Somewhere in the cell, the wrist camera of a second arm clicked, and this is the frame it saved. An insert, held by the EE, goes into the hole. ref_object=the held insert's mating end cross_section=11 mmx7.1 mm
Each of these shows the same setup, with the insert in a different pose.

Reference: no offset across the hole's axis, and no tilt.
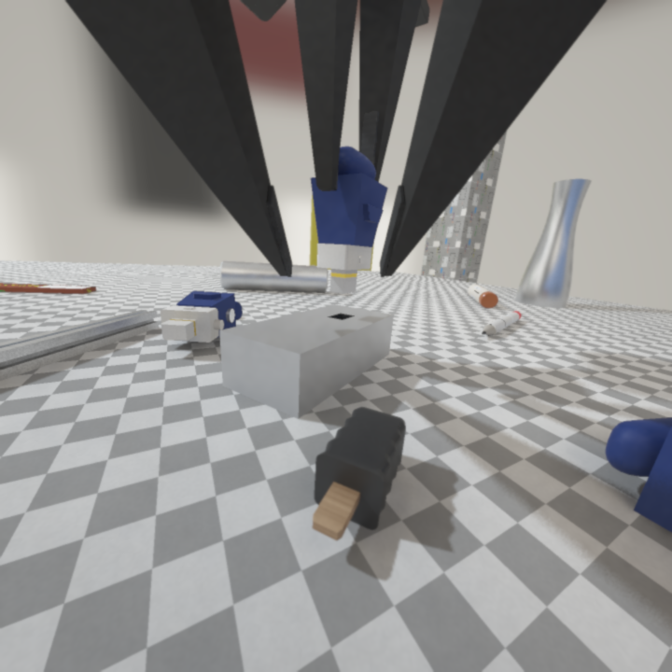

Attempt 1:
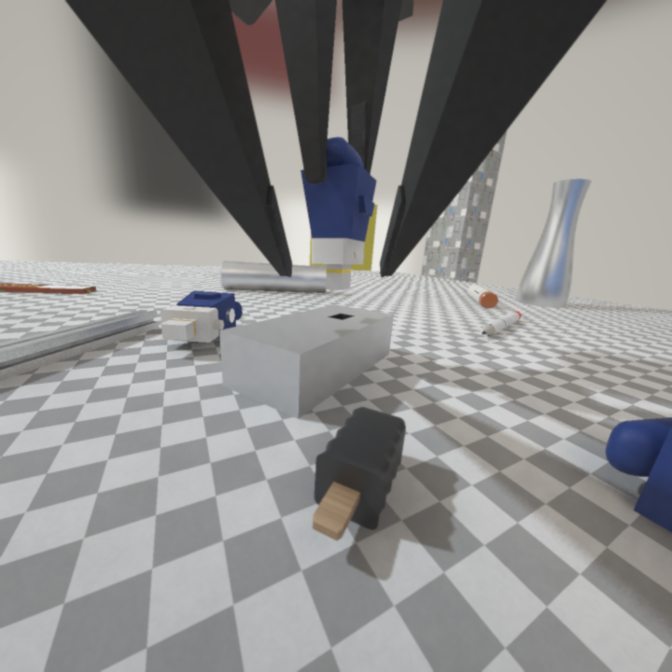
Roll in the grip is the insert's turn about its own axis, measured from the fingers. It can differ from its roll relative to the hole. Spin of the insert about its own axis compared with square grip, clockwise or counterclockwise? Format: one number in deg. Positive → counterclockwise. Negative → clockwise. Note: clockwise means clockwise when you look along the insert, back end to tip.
9.0
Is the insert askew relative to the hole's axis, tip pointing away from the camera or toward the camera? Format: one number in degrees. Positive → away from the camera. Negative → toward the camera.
-1.5
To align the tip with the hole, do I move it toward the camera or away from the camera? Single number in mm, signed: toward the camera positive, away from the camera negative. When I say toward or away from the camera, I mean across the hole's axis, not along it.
-4
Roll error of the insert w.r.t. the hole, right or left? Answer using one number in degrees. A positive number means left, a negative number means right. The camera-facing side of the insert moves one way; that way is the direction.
-9.0
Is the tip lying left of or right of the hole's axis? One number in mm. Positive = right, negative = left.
-2
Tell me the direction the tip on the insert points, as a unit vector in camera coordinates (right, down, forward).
[-0.02, 0.97, 0.26]

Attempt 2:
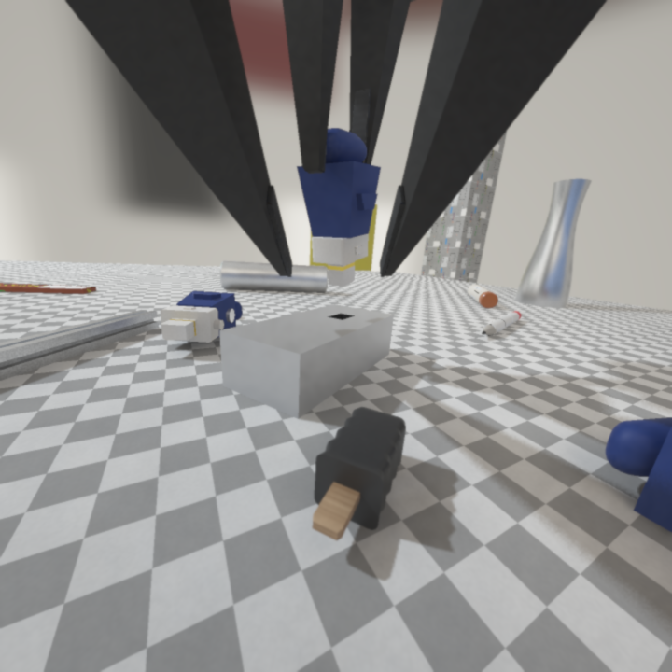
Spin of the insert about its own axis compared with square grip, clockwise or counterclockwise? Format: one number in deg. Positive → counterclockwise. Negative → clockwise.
0.0
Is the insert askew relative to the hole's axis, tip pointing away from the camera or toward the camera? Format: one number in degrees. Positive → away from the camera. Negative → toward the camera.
9.1
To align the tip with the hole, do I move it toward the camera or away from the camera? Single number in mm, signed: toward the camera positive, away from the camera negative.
-1
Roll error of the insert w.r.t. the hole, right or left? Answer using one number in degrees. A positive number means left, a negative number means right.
-2.2
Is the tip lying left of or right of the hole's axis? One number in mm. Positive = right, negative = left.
-1
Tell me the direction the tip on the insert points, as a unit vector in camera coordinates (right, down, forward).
[0.02, 0.90, 0.43]

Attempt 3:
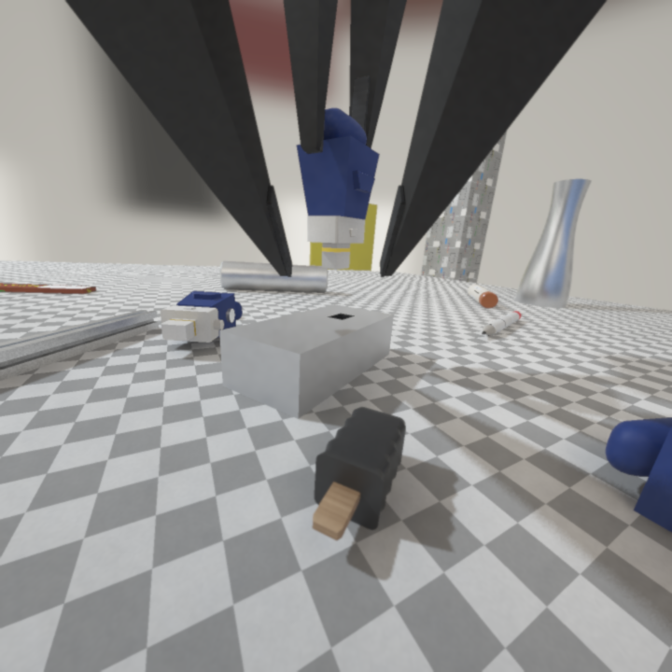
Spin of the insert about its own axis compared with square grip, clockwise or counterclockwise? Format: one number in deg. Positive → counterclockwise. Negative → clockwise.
0.0
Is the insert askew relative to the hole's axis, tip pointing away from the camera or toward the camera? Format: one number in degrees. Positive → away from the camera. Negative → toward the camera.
2.5
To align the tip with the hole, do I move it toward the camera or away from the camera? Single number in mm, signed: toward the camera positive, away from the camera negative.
-2
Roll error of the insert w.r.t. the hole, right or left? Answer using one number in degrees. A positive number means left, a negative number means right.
0.0
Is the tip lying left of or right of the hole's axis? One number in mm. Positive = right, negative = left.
-4
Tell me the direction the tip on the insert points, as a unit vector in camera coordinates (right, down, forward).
[-0.03, 0.94, 0.33]

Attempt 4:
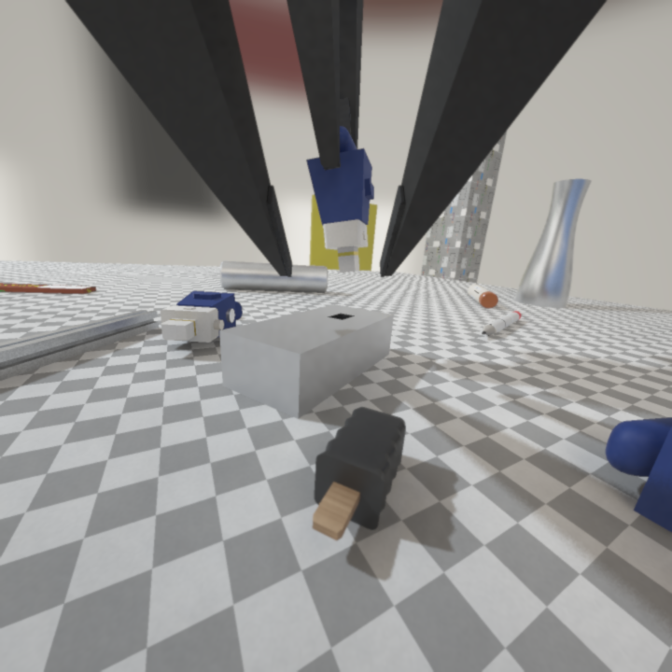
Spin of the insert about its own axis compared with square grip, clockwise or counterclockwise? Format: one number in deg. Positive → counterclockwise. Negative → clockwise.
0.0
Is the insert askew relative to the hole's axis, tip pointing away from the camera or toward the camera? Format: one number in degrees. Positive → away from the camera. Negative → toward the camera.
-2.3
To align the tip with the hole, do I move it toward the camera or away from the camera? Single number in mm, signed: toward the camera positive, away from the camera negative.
5
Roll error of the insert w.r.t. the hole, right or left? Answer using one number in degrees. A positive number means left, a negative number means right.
-17.4
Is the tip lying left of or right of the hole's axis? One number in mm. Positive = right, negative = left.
2
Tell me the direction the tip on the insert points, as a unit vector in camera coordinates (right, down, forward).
[0.09, 0.97, 0.24]
